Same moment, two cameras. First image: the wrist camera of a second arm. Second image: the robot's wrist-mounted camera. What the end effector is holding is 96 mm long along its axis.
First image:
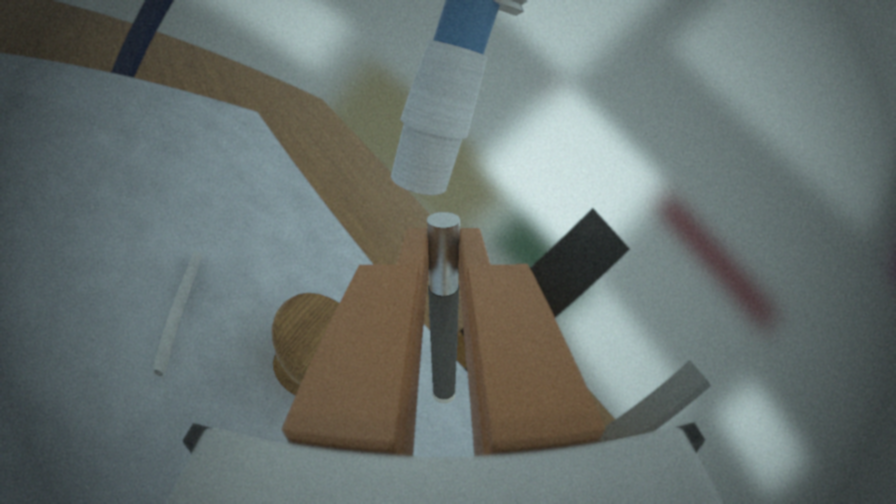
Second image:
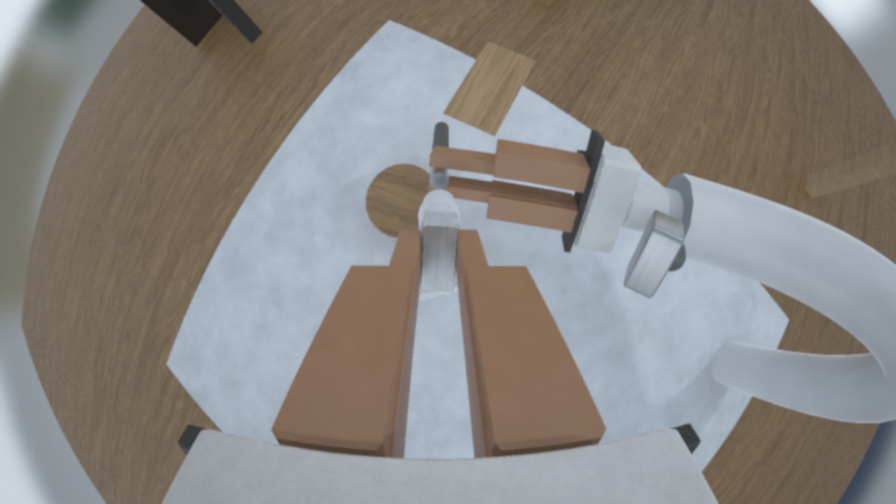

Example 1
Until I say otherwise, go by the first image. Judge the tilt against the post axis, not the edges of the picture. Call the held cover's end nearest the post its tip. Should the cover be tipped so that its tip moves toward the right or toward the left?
Its tip should move toward the right.

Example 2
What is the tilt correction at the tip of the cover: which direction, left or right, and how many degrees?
Right, 16°

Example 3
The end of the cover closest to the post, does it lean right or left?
It leans left.

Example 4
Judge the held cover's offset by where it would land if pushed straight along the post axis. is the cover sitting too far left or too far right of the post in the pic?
too far left
